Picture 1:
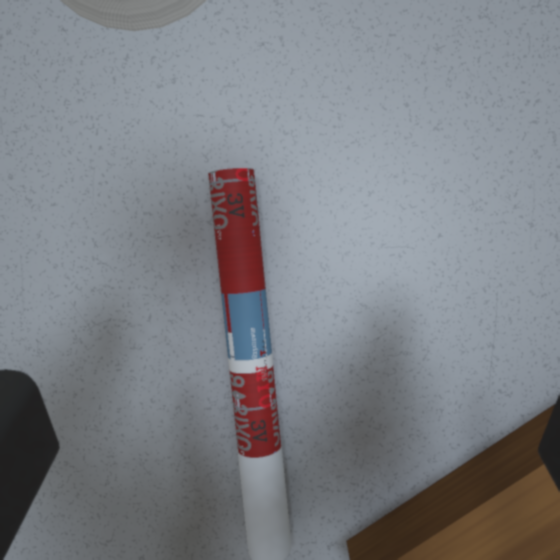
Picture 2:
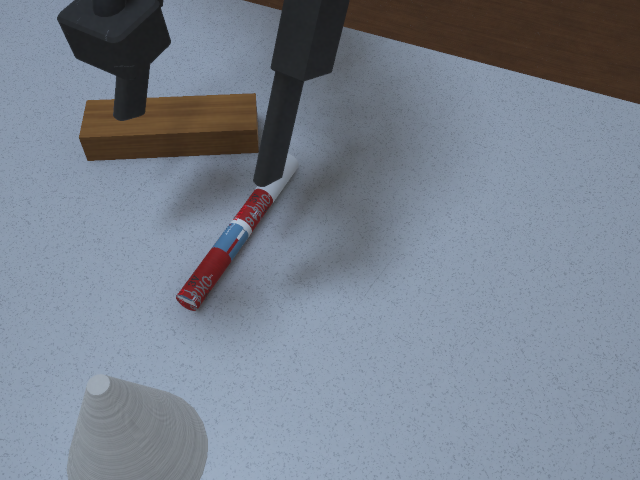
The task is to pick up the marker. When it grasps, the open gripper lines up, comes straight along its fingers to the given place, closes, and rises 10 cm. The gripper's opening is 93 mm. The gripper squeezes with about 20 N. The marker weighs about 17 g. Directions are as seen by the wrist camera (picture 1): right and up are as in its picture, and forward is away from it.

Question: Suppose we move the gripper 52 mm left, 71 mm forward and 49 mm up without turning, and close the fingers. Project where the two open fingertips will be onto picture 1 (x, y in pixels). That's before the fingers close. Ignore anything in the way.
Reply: [0, 209] and [272, 208]

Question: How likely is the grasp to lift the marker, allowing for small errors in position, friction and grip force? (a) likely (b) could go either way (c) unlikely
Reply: c
